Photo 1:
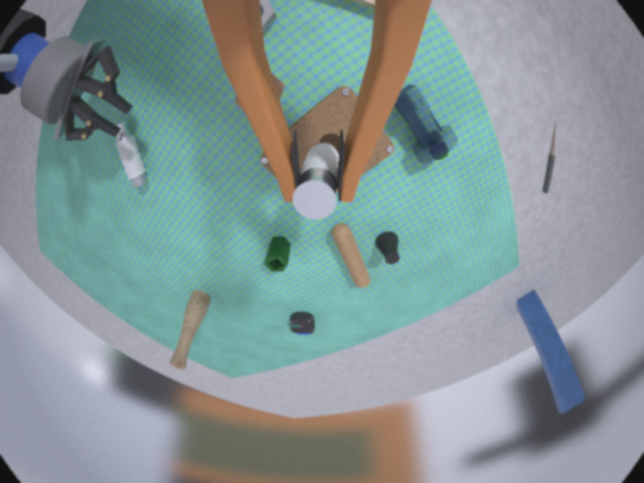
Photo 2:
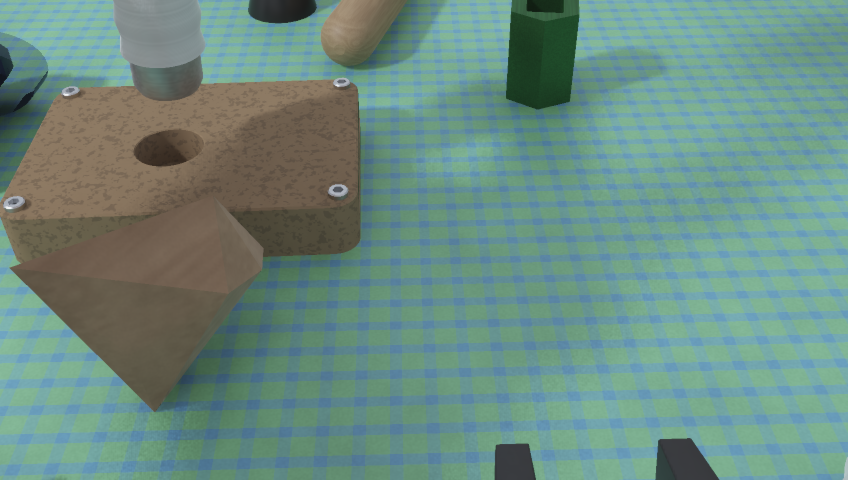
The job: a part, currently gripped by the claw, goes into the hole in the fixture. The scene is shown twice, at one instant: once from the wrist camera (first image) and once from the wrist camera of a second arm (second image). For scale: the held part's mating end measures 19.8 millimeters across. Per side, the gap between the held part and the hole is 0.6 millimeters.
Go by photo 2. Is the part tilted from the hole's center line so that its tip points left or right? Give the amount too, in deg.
Left, 2.1°
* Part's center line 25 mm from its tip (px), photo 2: (156, 5)
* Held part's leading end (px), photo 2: (169, 84)
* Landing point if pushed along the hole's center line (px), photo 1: (323, 145)
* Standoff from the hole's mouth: 24 mm
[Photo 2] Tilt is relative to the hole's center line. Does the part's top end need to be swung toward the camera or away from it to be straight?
The top end needs to be swung away from the camera.
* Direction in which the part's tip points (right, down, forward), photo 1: [0.07, -0.64, 0.77]
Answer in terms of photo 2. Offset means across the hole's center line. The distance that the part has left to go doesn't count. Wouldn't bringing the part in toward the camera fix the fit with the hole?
No
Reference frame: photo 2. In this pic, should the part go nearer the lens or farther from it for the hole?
Farther
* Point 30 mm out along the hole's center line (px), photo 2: (150, 59)
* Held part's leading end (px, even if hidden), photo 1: (324, 154)
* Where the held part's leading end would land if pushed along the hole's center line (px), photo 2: (183, 152)
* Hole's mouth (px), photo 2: (169, 146)
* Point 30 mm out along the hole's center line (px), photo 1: (332, 156)
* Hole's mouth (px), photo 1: (331, 145)
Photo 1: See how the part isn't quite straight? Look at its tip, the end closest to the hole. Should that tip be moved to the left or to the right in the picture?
Left
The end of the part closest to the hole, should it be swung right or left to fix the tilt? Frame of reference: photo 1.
It should be swung left.
